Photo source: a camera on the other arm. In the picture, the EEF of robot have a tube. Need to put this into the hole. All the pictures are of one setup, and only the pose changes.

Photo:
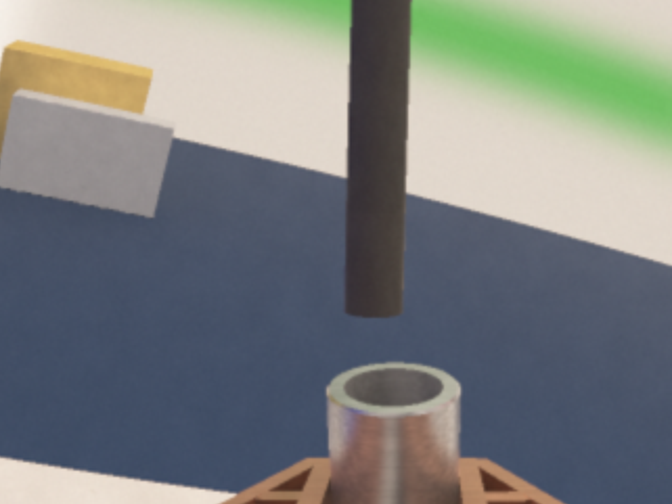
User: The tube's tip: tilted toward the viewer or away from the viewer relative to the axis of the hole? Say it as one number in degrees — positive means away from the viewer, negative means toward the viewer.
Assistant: -5.4
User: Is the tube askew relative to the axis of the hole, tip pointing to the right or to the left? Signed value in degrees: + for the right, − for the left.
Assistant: -2.0
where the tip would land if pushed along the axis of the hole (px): [374, 381]
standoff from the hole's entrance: 10.7 mm

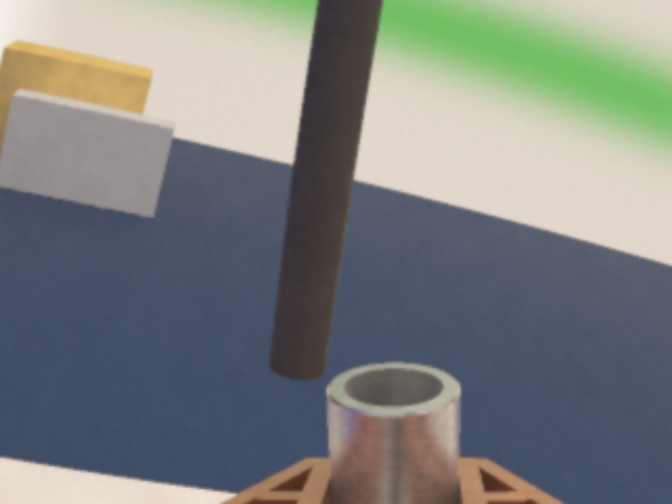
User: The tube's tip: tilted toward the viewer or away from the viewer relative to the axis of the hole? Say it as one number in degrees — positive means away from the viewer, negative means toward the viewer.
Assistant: 4.1
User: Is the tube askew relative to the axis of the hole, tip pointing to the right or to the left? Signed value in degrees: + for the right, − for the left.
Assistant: -9.6
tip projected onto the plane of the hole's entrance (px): [297, 384]
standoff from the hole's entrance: 2.7 mm

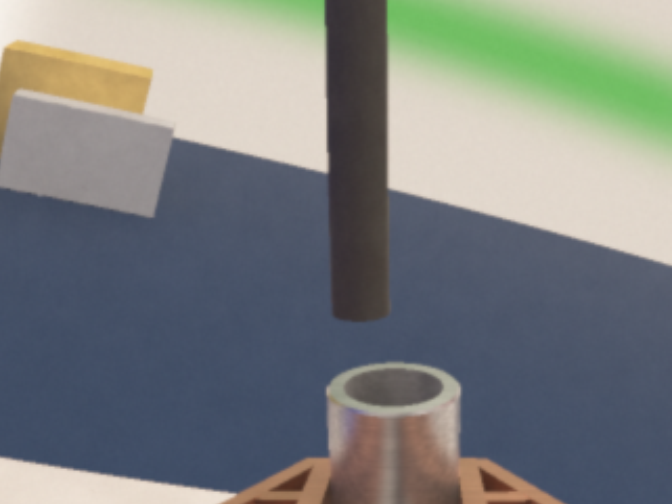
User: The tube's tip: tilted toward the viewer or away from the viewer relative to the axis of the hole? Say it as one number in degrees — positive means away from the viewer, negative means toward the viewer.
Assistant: 0.0
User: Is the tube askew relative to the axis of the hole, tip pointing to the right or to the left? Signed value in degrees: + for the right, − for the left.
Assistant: 0.0
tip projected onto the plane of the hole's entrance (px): [362, 381]
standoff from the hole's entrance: 10.5 mm

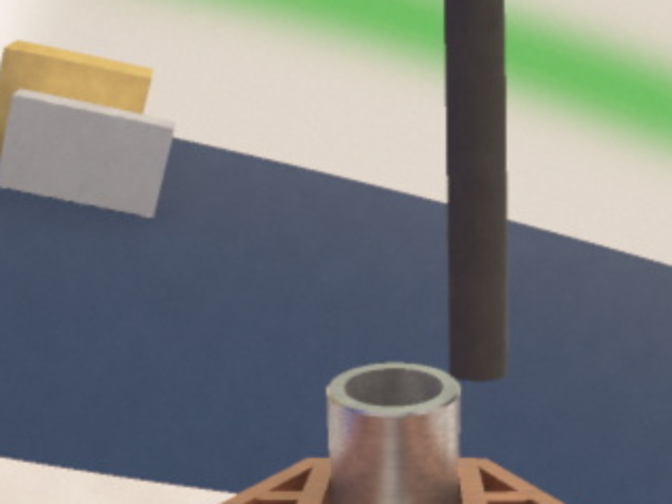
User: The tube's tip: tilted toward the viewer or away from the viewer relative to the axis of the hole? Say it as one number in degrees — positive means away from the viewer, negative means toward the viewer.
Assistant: -6.4
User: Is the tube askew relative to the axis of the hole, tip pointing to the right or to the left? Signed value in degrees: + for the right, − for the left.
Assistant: 1.1
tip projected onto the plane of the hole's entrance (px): [477, 387]
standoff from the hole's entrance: 2.2 mm

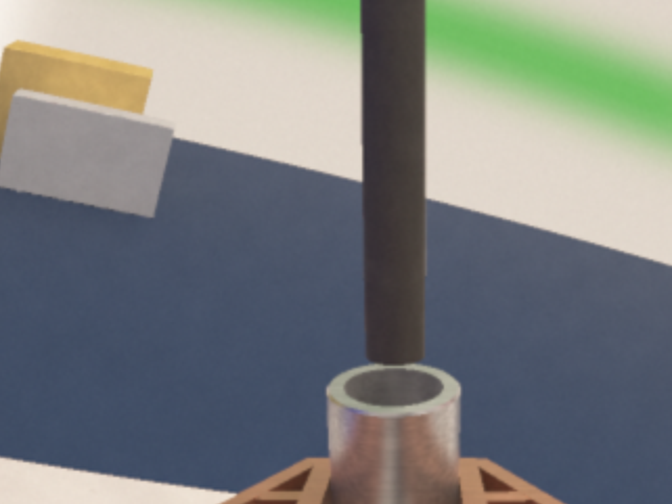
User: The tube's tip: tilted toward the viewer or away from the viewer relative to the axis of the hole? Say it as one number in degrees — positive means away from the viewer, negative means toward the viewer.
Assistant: 0.4
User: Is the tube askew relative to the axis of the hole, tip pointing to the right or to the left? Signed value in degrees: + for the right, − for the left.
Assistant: -0.1
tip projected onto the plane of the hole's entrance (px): [395, 393]
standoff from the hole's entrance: 5.8 mm

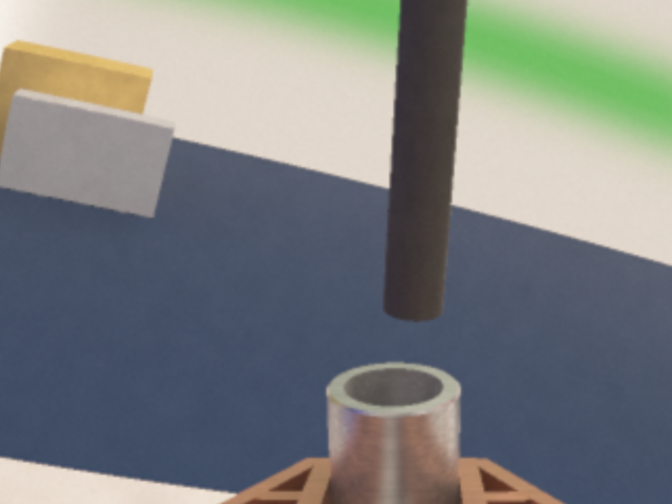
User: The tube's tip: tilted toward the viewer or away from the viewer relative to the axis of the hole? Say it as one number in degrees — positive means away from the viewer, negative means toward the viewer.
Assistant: 6.3
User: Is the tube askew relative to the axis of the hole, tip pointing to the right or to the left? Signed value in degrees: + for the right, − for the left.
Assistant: -3.6
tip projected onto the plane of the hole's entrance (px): [412, 389]
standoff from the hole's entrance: 12.0 mm

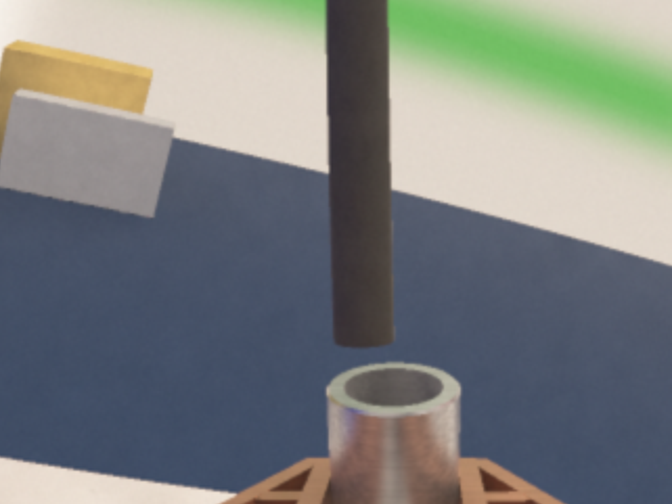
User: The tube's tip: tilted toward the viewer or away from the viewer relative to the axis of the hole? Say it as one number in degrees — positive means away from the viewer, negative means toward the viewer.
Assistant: -7.2
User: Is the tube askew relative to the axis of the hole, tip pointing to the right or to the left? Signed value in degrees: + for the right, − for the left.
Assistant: 0.4
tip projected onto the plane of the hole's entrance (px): [365, 397]
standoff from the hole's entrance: 8.4 mm
